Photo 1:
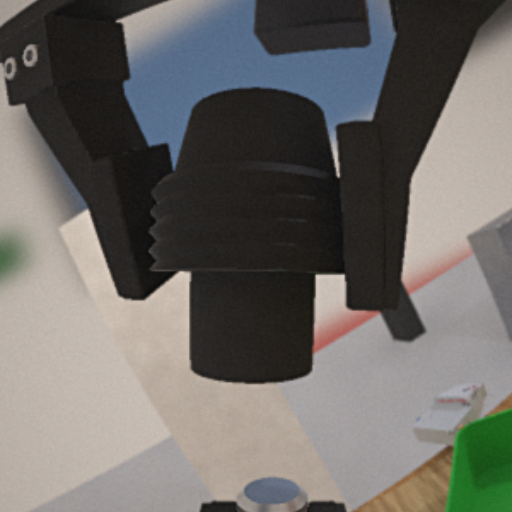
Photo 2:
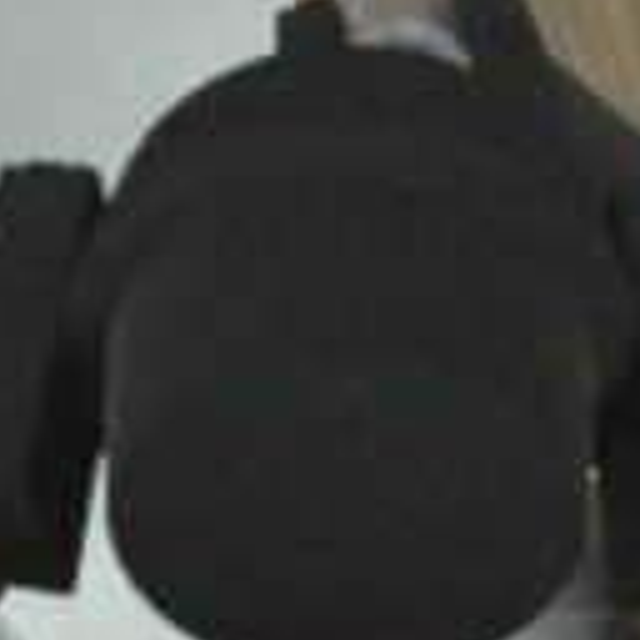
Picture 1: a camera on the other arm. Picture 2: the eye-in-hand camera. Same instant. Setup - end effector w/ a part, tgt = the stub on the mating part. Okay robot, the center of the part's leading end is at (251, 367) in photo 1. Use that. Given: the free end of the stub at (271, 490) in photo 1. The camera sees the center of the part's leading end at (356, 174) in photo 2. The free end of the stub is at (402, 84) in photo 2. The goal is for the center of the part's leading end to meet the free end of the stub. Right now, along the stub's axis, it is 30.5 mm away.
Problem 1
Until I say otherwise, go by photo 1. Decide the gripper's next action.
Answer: Tilt the part's rear end 3° left, pivoting on its leading end. Shift the part 3.9 mm right and 2.3 mm towards the camera. Then slide it straight on.

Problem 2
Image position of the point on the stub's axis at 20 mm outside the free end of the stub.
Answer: (269, 414)

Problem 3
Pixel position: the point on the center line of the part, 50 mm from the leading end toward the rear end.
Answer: (256, 148)

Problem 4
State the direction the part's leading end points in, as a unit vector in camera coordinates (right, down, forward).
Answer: [-0.02, 0.99, 0.12]

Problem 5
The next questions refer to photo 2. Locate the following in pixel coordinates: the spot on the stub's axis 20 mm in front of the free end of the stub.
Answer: (399, 144)

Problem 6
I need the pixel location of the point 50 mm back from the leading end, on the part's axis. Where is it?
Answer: (347, 466)

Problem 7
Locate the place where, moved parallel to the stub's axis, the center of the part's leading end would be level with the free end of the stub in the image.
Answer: (369, 78)

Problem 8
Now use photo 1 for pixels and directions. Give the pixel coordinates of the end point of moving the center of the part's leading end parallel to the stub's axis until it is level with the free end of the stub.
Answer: (255, 486)

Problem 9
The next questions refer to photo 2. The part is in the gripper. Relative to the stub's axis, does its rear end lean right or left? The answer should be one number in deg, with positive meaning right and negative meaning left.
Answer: 3
